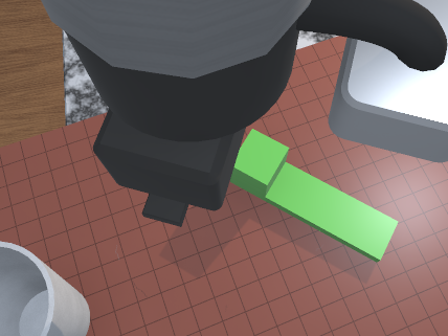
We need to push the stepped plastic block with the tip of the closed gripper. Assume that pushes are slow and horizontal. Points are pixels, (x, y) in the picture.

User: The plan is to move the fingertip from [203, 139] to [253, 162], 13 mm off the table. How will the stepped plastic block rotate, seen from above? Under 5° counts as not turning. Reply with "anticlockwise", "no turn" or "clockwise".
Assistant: no turn
